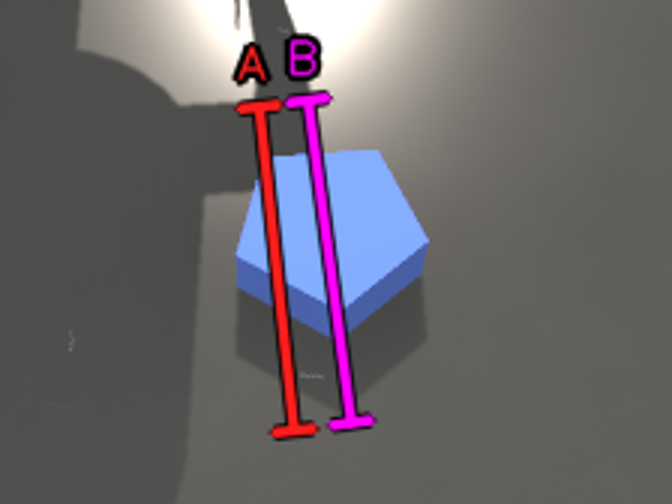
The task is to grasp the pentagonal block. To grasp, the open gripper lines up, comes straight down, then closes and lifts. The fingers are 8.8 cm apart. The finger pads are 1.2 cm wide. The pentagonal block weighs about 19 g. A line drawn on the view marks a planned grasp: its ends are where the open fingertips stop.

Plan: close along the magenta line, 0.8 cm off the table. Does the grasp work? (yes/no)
yes
